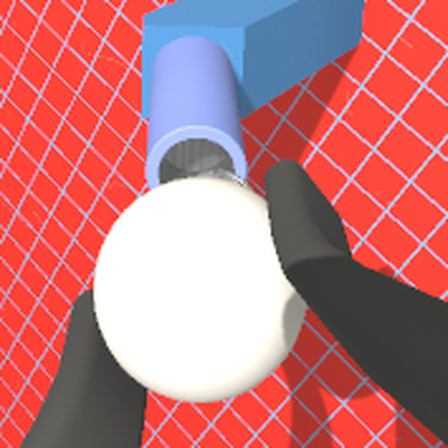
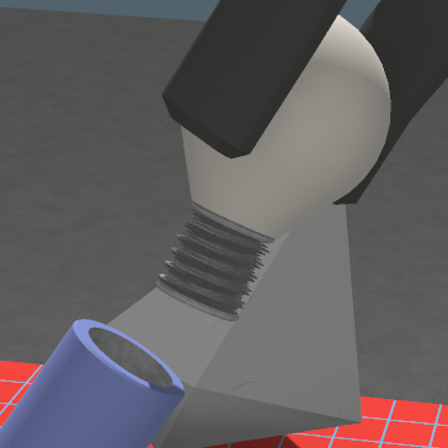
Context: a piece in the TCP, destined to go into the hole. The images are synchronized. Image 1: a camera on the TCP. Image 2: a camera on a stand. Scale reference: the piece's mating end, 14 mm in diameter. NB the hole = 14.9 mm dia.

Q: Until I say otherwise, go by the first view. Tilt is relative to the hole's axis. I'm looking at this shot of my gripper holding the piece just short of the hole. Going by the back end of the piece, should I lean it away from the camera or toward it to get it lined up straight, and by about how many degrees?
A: Away from the camera, 10°

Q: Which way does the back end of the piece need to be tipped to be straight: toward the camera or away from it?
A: The back end needs to be tipped away from the camera.

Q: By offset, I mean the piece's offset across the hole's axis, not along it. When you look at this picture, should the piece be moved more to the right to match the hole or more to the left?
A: left

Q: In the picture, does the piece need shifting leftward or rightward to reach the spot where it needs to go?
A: It needs shifting leftward.

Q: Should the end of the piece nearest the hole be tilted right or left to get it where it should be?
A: left

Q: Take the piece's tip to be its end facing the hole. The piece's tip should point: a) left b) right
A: a
